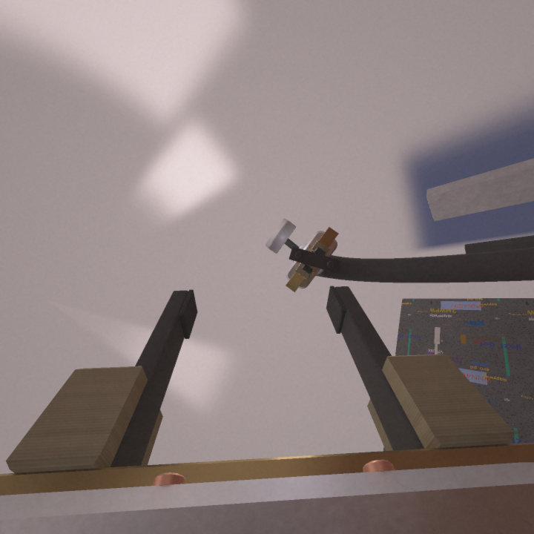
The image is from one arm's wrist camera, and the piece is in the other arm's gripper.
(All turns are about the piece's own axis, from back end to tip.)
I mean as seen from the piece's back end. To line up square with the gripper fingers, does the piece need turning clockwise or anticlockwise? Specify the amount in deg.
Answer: Anticlockwise, 19 degrees
